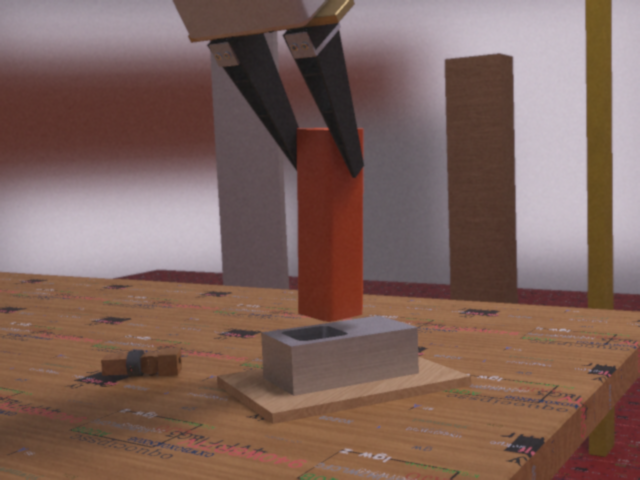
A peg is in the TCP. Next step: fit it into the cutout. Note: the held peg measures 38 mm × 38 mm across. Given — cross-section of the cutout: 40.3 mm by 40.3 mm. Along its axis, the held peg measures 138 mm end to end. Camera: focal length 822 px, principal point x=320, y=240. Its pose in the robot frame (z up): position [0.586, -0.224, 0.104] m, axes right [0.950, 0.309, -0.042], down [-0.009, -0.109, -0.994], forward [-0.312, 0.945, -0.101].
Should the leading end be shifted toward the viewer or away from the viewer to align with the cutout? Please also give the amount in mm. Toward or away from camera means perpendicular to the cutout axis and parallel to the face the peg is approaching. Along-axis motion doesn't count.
Unclear from this view: somewhere between 28.0 mm toward and 13.0 mm toward. A closer look or another angle would help.
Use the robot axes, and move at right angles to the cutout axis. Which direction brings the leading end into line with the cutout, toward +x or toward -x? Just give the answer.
-x
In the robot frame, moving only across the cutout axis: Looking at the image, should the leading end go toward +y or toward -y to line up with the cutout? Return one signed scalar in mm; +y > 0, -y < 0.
-21.0
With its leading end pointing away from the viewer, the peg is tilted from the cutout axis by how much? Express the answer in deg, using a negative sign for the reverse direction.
4
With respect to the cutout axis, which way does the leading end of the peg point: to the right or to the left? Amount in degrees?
2° left
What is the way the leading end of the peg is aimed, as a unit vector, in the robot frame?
[-0.06, 0.05, -1.00]
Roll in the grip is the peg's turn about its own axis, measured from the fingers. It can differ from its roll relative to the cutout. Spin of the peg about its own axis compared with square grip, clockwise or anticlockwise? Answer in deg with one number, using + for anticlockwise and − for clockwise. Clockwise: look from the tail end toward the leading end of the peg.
-15
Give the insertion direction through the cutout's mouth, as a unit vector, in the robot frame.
[0.00, 0.00, -1.00]
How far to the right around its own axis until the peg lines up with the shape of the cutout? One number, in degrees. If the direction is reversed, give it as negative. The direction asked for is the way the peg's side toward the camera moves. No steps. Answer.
-15
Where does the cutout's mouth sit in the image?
x=314, y=333
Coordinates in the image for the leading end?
x=330, y=313
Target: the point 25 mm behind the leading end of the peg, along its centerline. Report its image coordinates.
x=330, y=280
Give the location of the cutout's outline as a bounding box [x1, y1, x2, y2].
[278, 325, 351, 342]
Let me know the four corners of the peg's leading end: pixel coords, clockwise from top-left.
x=294, y=312, x=332, y=304, x=366, y=313, x=328, y=322
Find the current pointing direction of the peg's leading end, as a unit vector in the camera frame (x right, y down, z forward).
[0.00, 0.99, 0.16]
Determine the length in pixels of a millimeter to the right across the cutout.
1.4
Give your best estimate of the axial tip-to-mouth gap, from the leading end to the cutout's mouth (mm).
10.7
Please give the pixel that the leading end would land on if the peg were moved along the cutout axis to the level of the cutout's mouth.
x=331, y=327
